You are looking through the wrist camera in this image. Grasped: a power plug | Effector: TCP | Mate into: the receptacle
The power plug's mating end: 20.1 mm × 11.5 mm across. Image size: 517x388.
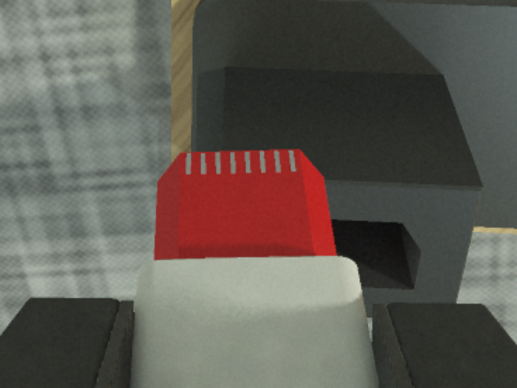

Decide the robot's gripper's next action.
Swing the power plug's back end 2° left and 5° toward the camera, pivoting on its tip. Twist it 3° clockwise, as seen from its back end. Move the power plug 12.2 mm right and 15.1 mm away from the camera. Then slide it straight in.
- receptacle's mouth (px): (342, 253)
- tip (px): (240, 184)
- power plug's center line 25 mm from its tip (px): (250, 363)
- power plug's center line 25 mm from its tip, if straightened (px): (239, 349)
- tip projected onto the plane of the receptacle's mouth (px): (240, 168)
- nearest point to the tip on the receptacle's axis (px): (344, 271)
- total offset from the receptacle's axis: 19.4 mm
